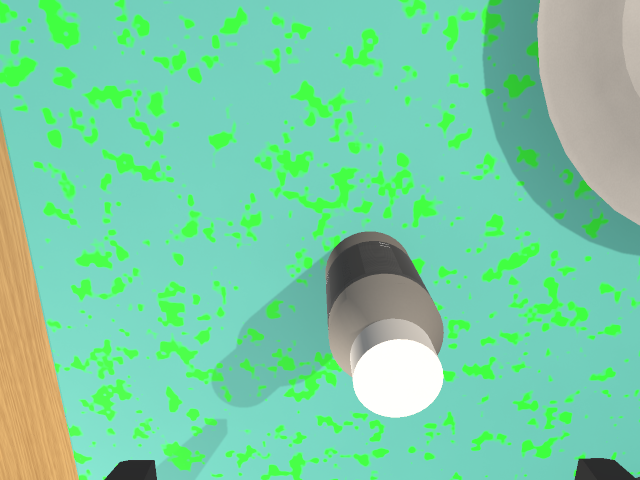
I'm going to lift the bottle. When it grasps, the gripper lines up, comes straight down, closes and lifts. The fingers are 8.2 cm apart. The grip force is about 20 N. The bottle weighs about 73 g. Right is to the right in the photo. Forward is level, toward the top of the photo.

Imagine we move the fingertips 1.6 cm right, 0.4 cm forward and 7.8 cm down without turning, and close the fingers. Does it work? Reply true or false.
false

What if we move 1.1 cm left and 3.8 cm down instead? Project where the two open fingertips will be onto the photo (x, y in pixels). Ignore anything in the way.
(157, 365) and (464, 364)

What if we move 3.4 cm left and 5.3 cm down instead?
(95, 337) and (371, 336)

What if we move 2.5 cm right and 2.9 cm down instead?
(292, 384) and (618, 383)
